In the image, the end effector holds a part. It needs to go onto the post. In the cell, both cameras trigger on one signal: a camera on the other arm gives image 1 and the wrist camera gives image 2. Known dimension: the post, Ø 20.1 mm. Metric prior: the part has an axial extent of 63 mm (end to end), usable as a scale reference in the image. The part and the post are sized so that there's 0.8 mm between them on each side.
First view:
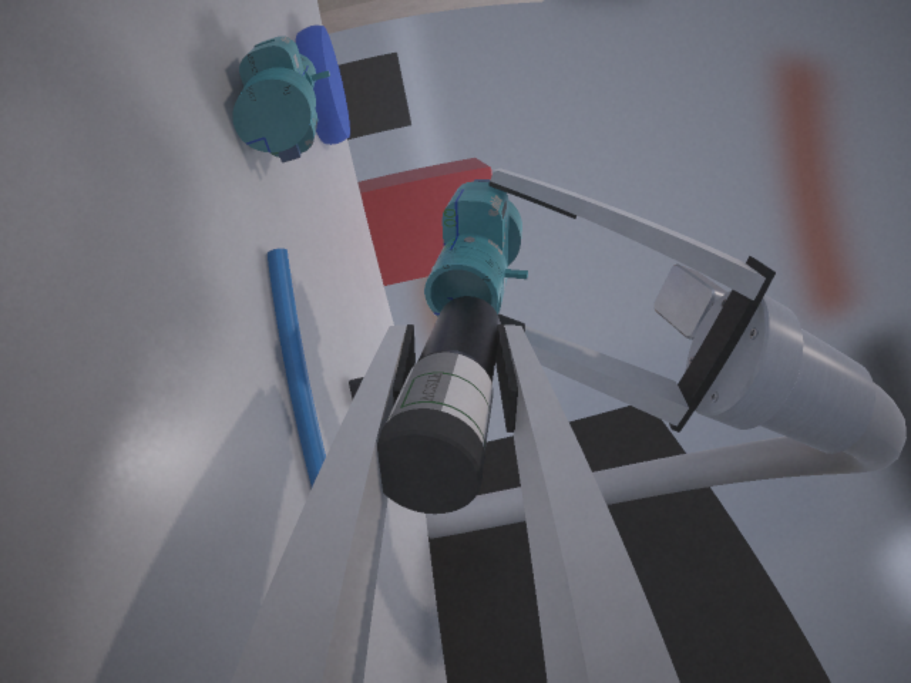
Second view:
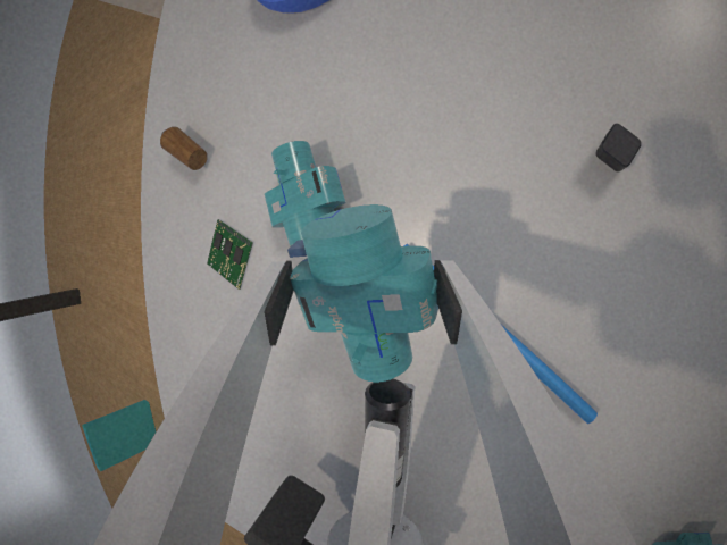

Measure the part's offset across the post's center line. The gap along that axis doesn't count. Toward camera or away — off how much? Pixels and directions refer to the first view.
2.7 mm toward the camera.
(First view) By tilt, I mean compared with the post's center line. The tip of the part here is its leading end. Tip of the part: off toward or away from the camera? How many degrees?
Away, 12.6°
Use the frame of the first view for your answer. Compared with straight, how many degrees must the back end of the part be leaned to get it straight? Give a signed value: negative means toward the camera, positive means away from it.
+12.6°
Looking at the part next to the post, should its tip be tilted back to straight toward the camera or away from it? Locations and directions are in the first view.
Its tip should be tilted back toward the camera.
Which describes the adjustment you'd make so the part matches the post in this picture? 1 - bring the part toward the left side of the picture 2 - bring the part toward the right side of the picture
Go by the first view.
2
